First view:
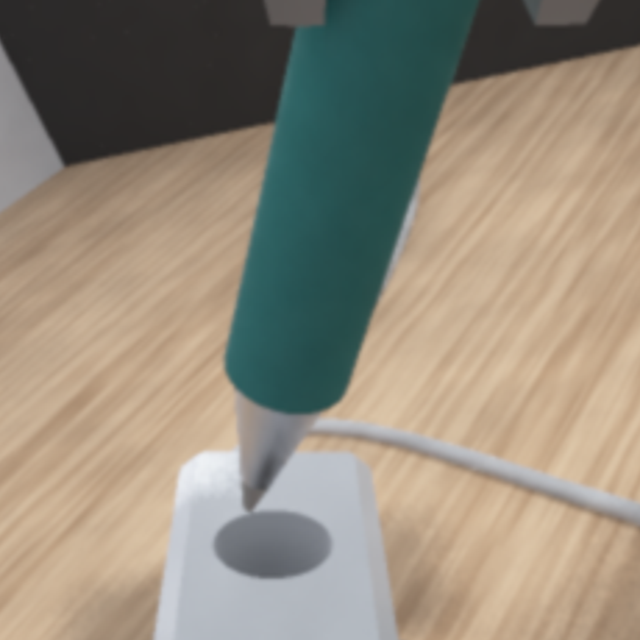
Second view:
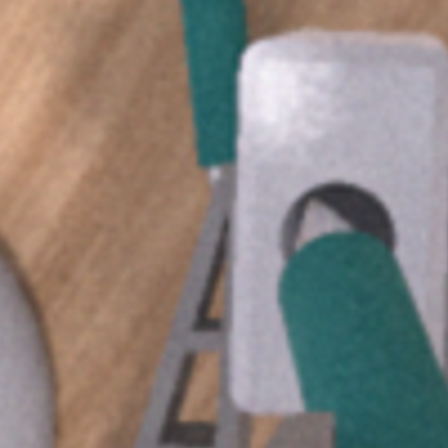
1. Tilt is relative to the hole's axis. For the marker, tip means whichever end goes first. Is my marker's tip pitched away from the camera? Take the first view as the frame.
Yes.
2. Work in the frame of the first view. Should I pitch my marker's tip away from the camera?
No.
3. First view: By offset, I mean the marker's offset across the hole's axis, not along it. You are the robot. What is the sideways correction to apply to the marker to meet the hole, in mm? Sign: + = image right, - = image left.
+2.8 mm
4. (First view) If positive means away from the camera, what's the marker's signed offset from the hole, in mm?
+4.4 mm
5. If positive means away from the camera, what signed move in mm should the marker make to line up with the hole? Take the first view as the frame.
-4.4 mm
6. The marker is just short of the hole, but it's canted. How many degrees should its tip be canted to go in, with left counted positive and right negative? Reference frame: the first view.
-11°
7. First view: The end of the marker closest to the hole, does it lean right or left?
It leans left.
